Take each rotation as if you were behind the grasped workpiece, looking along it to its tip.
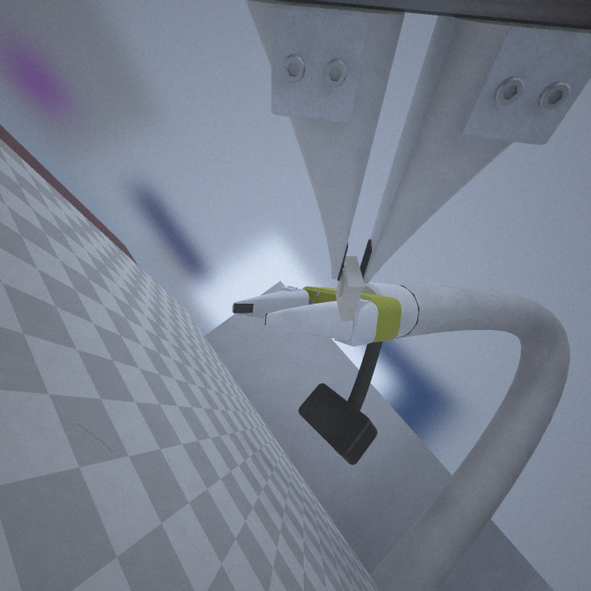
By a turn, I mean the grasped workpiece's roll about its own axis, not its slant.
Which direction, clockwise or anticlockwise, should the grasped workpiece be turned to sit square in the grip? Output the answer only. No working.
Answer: clockwise
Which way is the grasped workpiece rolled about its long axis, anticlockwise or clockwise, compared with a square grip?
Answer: anticlockwise
